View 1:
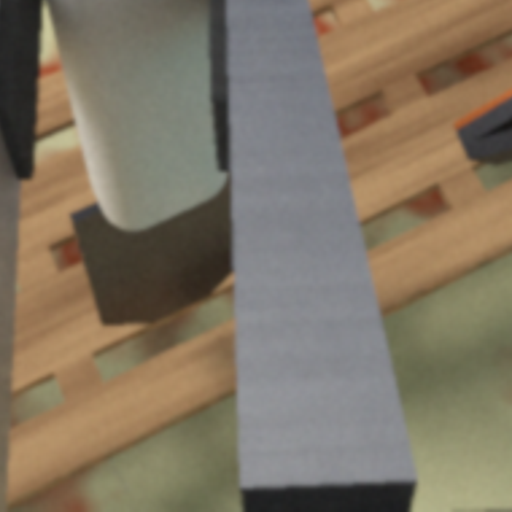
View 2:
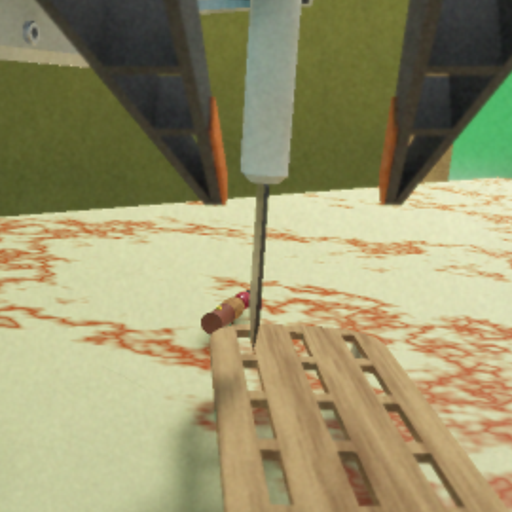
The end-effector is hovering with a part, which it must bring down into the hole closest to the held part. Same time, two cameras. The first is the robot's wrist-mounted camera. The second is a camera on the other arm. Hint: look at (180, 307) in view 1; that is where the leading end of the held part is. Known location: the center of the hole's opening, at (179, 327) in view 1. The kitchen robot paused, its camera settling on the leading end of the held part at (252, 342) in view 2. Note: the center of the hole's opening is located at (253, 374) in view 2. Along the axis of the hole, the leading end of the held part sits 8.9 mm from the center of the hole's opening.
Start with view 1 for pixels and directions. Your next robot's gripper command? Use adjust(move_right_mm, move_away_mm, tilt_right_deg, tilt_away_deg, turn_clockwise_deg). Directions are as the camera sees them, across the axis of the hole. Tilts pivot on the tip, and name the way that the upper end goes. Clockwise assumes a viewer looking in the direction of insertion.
adjust(-0.6, 0.6, 0, 0, 0)
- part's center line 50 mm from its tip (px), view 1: (153, 138)
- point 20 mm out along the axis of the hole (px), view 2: (258, 299)
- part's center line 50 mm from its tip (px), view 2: (266, 138)
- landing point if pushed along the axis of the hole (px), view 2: (250, 375)
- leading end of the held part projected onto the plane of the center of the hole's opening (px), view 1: (184, 331)
